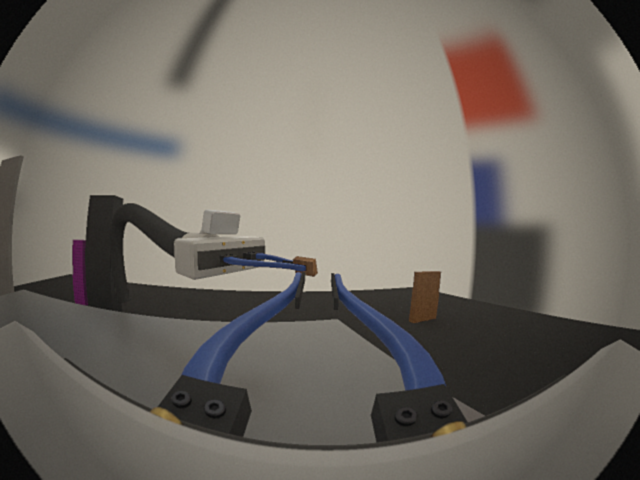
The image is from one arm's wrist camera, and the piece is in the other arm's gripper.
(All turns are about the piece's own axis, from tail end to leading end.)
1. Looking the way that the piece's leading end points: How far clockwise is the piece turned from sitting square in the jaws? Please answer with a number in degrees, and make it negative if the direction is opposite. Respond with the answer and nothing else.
20

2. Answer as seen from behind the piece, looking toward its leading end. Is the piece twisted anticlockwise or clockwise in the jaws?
Clockwise

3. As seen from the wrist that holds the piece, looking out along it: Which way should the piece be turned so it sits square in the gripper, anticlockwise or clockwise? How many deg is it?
Anticlockwise, 20°

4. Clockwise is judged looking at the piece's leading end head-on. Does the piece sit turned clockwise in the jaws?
No

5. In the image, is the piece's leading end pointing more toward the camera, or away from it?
Toward
